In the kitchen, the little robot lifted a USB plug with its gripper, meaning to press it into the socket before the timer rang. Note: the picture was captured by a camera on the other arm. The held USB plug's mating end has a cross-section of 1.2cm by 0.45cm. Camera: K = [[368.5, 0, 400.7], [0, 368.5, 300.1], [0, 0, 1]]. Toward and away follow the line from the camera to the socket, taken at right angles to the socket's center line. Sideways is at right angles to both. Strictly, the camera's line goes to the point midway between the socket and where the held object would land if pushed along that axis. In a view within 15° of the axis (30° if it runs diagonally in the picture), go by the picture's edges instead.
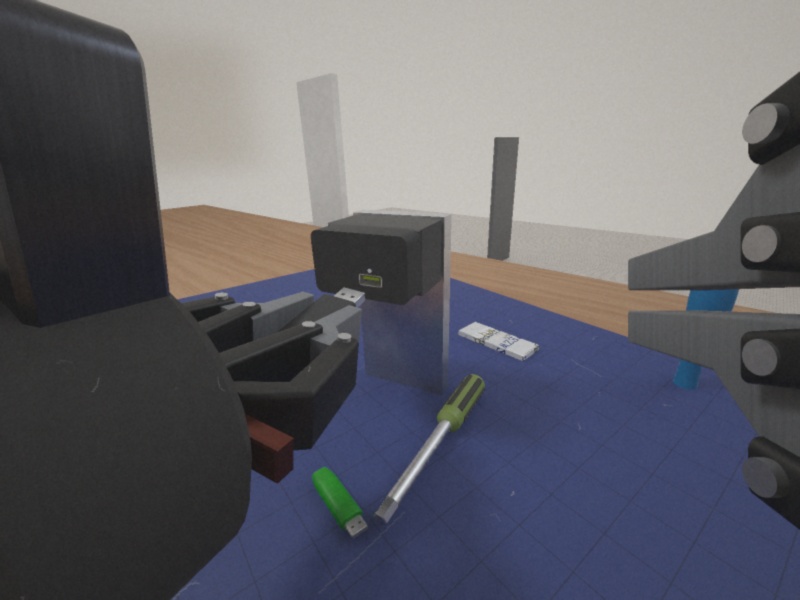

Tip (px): (354, 293)
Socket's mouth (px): (370, 280)
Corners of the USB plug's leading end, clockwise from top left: (343, 287), (364, 292), (365, 300), (344, 294)
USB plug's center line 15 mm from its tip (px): (337, 309)
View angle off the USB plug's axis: 46 deg
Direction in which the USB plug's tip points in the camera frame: [0.44, -0.50, 0.74]
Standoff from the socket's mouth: 14.7 mm
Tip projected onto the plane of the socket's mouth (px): (370, 284)
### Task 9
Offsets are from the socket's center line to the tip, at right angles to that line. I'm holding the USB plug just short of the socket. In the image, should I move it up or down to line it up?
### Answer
up
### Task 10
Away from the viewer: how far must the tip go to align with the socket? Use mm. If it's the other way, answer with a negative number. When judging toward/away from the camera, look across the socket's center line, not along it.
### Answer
-1.4
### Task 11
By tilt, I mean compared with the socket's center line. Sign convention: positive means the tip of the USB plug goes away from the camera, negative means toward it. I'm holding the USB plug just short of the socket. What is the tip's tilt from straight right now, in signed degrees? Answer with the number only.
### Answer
-6
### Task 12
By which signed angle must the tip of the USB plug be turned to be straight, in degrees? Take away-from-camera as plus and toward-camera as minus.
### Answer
+6°
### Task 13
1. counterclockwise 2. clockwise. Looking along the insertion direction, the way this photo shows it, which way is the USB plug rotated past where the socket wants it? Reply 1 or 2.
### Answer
2
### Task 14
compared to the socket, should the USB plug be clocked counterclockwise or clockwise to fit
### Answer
counterclockwise
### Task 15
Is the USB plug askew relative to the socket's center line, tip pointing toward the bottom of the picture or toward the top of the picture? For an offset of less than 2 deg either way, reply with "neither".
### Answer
Up
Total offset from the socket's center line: 2.1 mm
